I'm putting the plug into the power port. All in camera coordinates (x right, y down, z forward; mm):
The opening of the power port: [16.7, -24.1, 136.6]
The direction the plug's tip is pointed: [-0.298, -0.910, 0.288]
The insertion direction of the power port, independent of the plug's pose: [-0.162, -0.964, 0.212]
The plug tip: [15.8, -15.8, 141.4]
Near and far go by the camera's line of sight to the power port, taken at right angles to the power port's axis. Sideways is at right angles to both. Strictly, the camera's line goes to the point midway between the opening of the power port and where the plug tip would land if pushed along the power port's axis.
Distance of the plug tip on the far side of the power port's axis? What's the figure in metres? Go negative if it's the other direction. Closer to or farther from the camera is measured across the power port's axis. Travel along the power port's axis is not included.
+0.006

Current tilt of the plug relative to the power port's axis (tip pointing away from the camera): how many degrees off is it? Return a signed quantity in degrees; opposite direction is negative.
+3

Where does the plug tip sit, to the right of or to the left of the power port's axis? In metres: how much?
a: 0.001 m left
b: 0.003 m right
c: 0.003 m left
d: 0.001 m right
c

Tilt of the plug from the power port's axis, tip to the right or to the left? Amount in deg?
9° left
